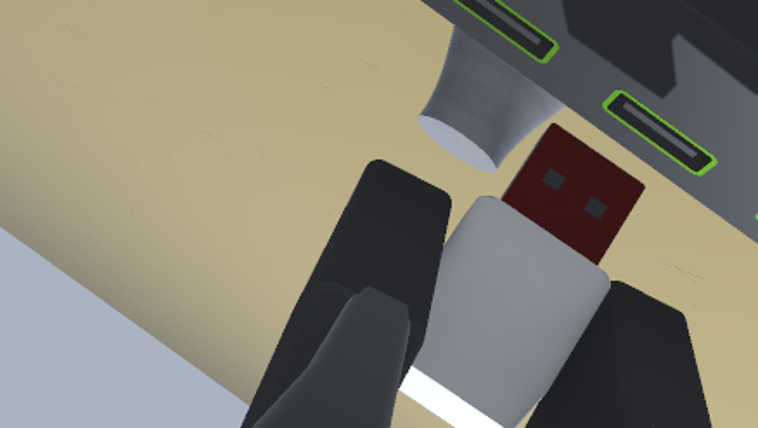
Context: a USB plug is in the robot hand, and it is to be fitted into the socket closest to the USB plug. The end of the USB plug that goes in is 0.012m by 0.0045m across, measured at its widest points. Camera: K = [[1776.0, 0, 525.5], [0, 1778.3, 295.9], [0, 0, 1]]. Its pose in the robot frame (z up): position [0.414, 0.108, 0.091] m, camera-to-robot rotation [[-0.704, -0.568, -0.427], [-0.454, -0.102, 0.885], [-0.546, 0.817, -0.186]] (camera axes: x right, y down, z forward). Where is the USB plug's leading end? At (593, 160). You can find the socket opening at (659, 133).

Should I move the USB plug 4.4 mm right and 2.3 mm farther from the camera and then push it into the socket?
No. Swing the USB plug's tail end 2 degrees farther from the camera, pivoting on its leading end. Turn it 3 degrees clockwise, as seen from its tail end. Then make that move, and guide it straight in.

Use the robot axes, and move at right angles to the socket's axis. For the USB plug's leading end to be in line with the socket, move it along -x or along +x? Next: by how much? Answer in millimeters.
4.9 mm -x

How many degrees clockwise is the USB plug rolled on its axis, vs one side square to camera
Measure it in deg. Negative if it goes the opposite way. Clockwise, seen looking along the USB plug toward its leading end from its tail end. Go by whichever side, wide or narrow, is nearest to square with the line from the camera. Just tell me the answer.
4

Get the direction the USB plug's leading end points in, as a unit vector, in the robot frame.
[-0.07, 0.21, -0.97]

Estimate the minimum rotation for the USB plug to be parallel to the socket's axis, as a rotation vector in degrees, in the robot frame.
[-2, -1, 0]

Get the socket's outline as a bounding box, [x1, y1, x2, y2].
[605, 92, 714, 172]

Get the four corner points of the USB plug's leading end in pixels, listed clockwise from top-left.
(553, 120), (647, 185), (633, 199), (540, 136)

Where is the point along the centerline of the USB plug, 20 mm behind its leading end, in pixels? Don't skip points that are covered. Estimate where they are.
(500, 307)

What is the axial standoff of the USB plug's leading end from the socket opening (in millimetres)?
8.2

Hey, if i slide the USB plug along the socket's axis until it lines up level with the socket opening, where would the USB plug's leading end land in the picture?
(630, 102)

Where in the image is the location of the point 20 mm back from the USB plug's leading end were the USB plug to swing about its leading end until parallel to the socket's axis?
(498, 309)
